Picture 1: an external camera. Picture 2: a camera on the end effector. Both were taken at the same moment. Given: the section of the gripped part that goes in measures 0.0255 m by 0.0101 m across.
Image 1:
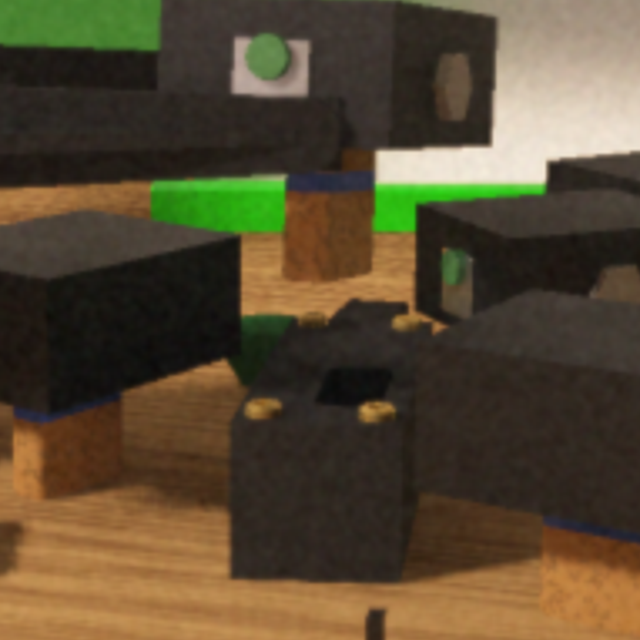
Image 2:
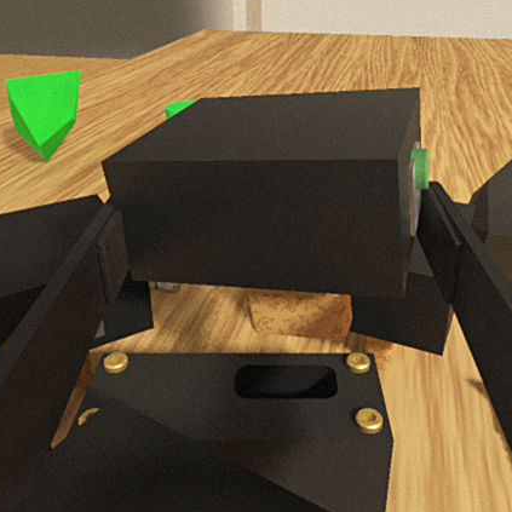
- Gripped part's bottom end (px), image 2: [301, 324]
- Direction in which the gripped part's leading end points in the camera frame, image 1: [-0.04, 1.00, 0.02]
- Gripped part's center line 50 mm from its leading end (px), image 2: [277, 140]
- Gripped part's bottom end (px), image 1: [328, 276]
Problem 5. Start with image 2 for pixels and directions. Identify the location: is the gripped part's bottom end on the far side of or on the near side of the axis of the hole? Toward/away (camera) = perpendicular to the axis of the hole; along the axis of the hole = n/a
Near side
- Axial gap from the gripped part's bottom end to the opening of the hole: 23.7 mm
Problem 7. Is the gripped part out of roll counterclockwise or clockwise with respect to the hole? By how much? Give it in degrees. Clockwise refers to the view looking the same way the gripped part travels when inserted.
Clockwise, 17°
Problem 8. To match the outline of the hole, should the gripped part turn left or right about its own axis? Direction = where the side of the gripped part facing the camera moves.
Right
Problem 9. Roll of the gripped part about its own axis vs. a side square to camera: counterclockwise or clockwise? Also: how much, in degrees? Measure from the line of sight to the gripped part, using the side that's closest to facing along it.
Clockwise, 20°
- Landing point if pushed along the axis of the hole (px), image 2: [300, 395]
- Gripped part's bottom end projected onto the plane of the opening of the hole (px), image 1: [326, 390]
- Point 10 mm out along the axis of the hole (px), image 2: [286, 353]
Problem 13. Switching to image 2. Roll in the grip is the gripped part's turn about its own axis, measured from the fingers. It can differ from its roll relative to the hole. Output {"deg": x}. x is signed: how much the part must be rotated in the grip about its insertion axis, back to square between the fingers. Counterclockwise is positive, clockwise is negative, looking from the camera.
{"deg": 17}
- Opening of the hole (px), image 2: [285, 381]
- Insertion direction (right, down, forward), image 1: [-0.03, 0.99, 0.14]
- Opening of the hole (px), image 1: [354, 386]
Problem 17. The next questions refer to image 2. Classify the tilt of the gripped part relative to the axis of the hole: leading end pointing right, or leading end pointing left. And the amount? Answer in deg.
Right, 7°
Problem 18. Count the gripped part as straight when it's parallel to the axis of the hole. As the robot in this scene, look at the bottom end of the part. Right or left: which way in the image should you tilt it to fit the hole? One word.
left
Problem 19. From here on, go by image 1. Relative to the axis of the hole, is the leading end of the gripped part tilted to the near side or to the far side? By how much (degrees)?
Near side, 7°
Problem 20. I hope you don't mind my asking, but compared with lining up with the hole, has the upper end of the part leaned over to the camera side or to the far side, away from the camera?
Far side
